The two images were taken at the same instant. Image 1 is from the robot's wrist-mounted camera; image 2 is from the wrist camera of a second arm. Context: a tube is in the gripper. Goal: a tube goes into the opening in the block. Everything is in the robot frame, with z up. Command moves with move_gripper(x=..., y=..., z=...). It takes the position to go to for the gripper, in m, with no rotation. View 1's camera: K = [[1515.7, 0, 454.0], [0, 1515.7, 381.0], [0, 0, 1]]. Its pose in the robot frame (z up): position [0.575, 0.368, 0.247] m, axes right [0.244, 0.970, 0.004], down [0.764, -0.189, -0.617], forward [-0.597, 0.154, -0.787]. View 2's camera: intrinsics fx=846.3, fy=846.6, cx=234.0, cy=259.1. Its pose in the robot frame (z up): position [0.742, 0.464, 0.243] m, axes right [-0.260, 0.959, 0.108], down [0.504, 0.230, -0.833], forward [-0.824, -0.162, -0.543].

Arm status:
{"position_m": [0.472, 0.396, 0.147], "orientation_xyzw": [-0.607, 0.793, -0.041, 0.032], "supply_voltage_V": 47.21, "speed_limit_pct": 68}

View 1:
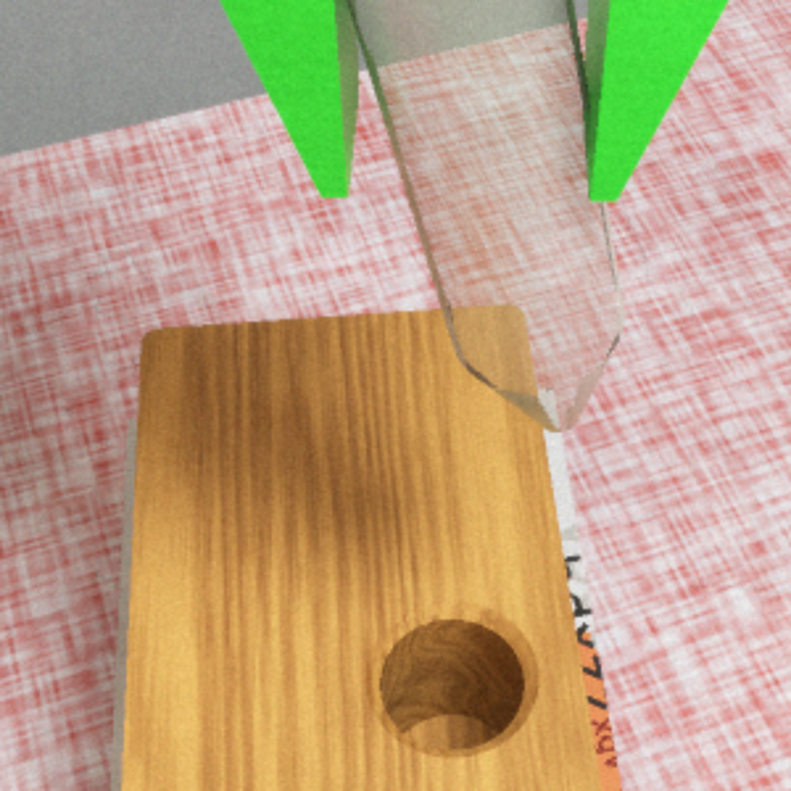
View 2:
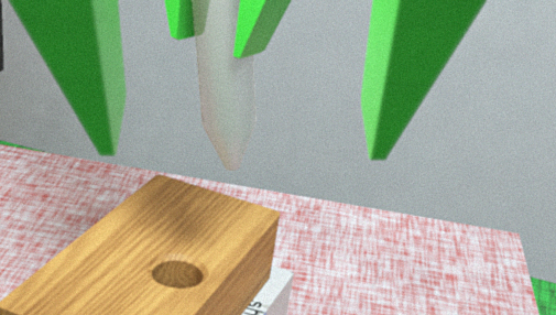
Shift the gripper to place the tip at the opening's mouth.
move_gripper(x=0.480, y=0.381, z=0.103)
